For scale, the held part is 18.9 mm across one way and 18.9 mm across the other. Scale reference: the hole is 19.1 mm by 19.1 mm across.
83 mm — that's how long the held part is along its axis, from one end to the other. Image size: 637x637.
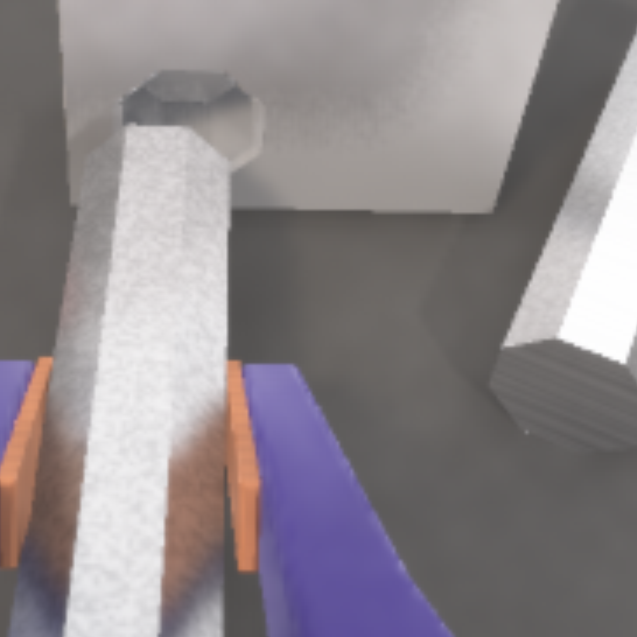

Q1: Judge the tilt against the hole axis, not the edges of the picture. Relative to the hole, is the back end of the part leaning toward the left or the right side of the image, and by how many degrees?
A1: Toward the left side, 2 degrees
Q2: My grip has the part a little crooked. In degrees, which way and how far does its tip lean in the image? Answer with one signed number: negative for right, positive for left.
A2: -2°
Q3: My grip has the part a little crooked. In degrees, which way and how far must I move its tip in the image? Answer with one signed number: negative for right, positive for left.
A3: 2°
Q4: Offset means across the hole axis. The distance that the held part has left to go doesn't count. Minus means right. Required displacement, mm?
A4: -4 mm
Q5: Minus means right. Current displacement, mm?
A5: 4 mm
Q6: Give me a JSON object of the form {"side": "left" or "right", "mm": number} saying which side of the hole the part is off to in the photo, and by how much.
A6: {"side": "left", "mm": 4}
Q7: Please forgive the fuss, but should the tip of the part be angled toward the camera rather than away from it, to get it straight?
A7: Yes
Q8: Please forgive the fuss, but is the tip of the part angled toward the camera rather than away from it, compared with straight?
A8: No
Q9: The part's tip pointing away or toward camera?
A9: away
